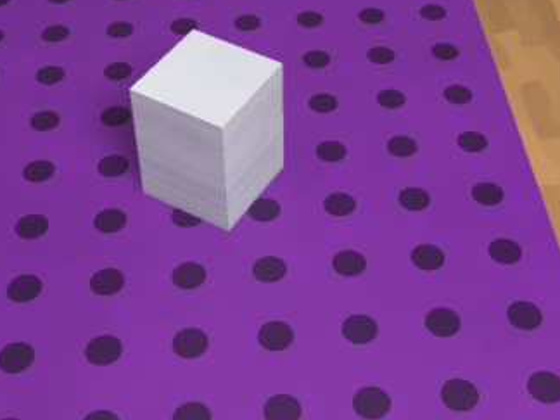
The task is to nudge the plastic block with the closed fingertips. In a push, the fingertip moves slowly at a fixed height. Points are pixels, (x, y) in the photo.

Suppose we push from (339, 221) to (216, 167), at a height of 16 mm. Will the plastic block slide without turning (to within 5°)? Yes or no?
No
